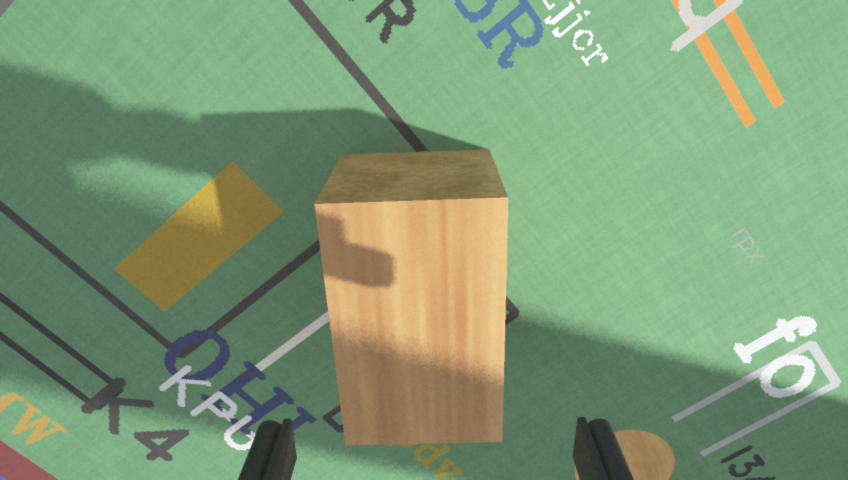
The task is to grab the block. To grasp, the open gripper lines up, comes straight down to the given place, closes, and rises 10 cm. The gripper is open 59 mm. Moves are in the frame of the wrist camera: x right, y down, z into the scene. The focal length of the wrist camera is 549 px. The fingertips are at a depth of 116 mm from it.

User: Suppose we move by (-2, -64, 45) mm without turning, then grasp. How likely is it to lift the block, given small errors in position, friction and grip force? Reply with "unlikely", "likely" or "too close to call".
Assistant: unlikely
